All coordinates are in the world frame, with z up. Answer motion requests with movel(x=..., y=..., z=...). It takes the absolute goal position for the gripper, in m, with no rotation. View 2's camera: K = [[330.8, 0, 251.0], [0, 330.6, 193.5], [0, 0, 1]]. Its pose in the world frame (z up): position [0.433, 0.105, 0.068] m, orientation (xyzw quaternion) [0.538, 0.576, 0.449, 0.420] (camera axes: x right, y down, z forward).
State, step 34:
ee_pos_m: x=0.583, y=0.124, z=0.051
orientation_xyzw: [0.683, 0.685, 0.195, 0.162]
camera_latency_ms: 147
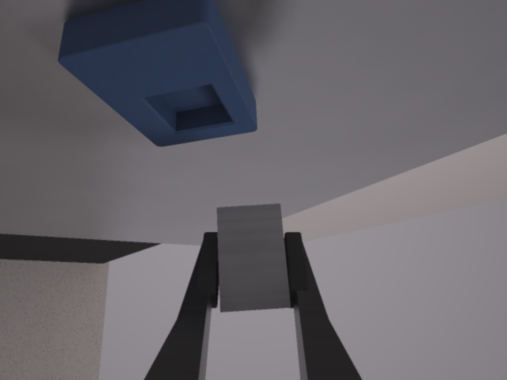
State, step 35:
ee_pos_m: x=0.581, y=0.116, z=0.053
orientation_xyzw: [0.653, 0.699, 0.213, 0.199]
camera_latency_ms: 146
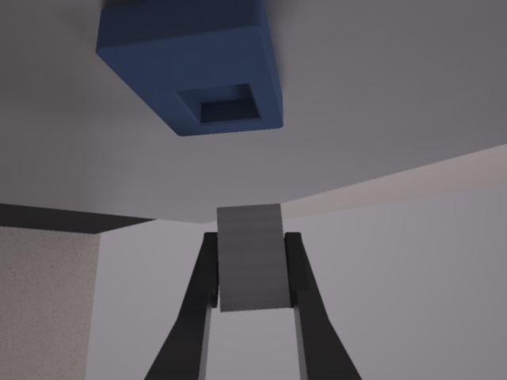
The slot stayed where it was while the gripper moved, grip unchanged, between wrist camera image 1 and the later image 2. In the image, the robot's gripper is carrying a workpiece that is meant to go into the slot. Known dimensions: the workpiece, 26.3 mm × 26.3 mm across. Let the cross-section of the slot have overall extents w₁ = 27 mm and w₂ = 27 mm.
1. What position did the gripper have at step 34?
x=0.583, y=0.124, z=0.051
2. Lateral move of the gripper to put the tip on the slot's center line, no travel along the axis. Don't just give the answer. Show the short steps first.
Now at x=0.581, y=0.116, z=0.053
Move by x=-0.026, y=-0.013, z=0.000
x: 0.581 - 0.026 = 0.555
y: 0.116 - 0.013 = 0.103
z: 0.053 + 0.000 = 0.053
So: movel(x=0.555, y=0.103, z=0.053)
